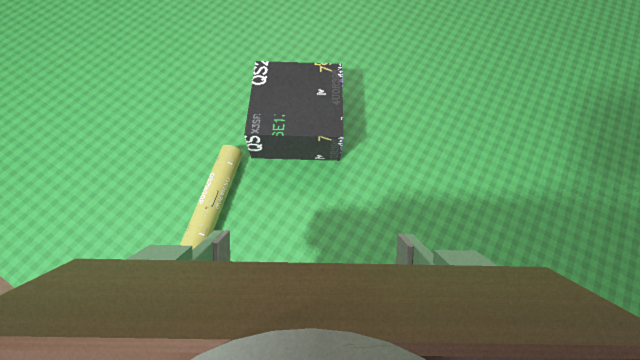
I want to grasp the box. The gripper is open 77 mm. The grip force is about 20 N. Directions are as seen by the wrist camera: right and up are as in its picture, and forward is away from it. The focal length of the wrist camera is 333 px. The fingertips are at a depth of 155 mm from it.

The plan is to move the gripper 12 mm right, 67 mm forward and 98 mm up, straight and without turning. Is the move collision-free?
Yes

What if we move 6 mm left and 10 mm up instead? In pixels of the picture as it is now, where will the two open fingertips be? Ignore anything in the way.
(218, 230) and (383, 233)

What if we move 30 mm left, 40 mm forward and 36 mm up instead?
(197, 174) and (329, 177)

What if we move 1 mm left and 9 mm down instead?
(227, 270) and (393, 273)

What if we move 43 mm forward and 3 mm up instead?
(249, 231) and (378, 234)

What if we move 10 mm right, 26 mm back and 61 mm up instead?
(238, 107) and (436, 112)

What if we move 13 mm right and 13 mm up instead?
(259, 223) and (424, 226)

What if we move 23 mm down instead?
(230, 301) and (396, 304)

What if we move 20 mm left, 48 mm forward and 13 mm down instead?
(218, 255) and (345, 258)
